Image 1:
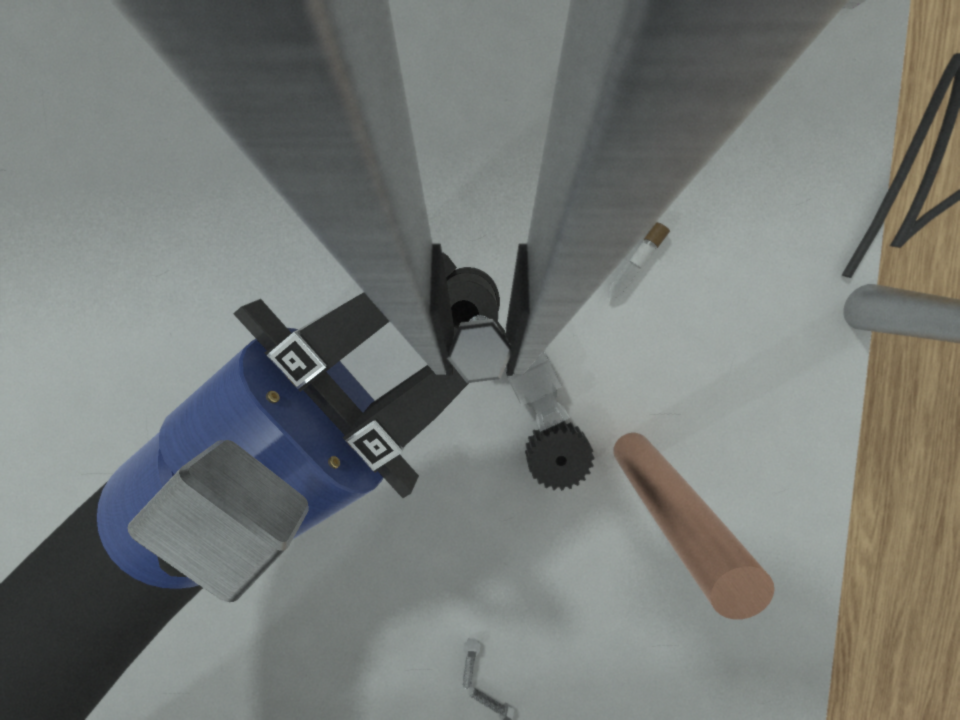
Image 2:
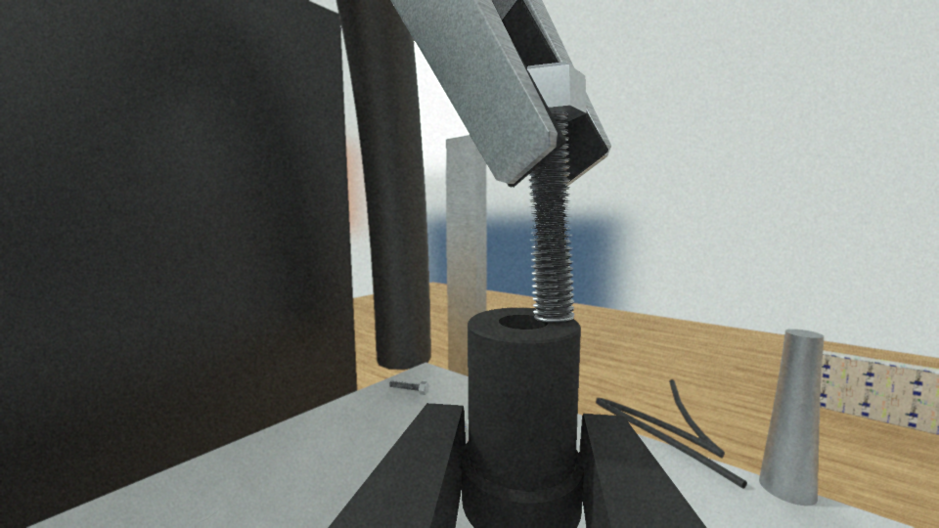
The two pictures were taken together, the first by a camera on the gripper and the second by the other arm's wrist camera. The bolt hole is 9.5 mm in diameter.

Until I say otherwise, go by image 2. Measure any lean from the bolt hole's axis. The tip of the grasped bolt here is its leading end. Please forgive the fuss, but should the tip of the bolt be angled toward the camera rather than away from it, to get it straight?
No

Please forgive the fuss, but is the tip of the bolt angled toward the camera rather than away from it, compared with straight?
Yes

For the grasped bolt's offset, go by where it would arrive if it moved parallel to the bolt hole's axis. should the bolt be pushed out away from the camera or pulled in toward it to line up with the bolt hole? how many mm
pulled in toward the camera, 2 mm

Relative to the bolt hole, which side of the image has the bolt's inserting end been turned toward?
Right

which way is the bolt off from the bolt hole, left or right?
right

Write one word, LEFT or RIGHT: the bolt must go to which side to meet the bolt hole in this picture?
LEFT
